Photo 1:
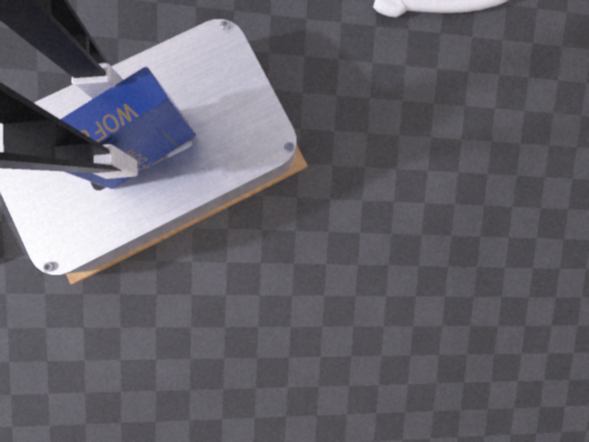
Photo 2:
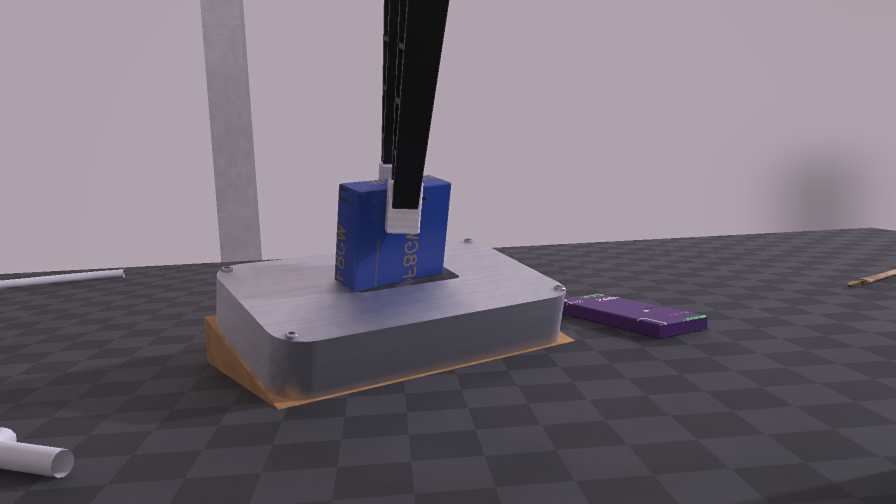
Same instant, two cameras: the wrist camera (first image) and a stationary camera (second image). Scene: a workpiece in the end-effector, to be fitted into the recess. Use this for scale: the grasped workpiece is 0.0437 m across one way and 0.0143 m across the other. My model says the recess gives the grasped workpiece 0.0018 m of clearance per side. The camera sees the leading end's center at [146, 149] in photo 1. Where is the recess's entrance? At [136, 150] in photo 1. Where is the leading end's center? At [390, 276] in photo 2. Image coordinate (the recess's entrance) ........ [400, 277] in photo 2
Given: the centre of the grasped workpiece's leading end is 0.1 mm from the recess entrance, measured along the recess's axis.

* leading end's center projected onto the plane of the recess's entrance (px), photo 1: [146, 149]
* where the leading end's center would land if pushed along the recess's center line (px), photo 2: [390, 277]
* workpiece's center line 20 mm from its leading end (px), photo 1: [125, 134]
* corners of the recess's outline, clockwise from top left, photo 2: [336, 276], [438, 263], [462, 277], [357, 293]
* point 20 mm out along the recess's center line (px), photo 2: [404, 229]

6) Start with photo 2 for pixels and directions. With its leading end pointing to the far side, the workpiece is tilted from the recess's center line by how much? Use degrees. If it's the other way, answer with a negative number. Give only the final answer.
0.0
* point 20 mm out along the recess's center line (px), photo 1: [114, 135]

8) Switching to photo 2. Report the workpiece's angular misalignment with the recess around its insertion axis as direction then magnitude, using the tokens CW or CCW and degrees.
CCW 6.9

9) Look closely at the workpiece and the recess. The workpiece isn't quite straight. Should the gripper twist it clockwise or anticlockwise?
clockwise
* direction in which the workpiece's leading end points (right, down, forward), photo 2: [-0.09, 0.94, 0.32]

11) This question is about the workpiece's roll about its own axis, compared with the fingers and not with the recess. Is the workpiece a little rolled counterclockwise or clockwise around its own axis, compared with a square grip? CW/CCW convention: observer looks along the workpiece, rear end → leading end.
counterclockwise

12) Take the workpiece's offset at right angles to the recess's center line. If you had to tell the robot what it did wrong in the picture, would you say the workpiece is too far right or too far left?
I'd say it's too far left.
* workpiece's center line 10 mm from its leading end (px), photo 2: [392, 252]

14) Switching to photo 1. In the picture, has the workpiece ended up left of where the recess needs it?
No

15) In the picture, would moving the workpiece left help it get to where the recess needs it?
Yes
